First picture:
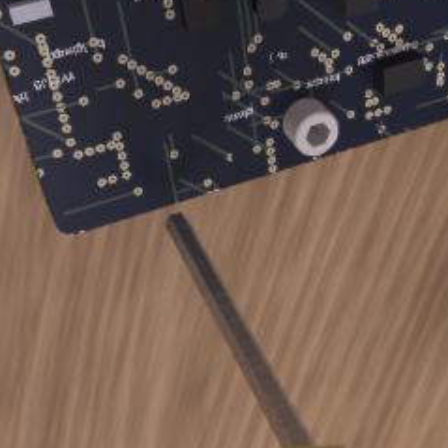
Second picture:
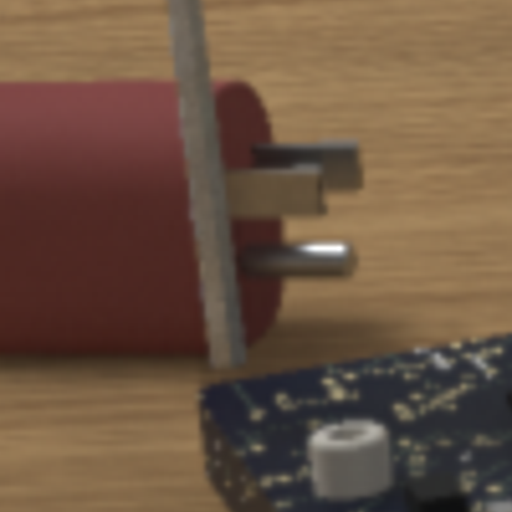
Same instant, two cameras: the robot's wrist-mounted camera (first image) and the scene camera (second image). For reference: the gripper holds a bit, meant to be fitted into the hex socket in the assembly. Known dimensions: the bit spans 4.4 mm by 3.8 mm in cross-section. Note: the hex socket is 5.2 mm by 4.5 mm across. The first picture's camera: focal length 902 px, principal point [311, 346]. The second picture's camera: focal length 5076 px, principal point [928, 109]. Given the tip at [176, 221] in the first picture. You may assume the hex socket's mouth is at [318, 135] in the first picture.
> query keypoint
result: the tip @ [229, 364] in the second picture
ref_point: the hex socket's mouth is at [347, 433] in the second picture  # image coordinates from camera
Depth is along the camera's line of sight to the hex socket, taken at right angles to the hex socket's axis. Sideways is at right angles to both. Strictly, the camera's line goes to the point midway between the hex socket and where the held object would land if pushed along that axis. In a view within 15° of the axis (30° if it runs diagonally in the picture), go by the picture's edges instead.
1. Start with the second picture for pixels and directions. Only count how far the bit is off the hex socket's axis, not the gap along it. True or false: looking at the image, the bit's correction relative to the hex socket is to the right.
True

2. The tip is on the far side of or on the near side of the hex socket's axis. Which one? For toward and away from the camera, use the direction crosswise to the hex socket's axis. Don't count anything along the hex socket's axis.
far side

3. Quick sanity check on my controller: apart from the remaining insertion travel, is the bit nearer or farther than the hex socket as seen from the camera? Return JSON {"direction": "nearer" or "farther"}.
{"direction": "farther"}

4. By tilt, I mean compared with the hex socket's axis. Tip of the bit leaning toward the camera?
Yes

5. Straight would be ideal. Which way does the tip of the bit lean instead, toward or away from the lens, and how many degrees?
Toward the lens, 2°

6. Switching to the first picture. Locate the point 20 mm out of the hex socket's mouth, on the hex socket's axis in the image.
[367, 188]

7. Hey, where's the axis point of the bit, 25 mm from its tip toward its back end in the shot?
[220, 302]

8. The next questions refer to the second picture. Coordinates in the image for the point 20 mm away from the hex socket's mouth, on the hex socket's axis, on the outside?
[328, 263]

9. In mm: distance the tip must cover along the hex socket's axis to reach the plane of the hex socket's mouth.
1.6 mm

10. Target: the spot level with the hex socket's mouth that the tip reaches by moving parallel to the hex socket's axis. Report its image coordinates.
[230, 377]

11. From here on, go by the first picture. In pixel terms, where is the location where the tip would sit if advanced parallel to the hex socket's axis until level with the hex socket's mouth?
[173, 216]

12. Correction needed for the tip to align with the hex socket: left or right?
right

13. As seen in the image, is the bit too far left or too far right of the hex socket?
Too far left
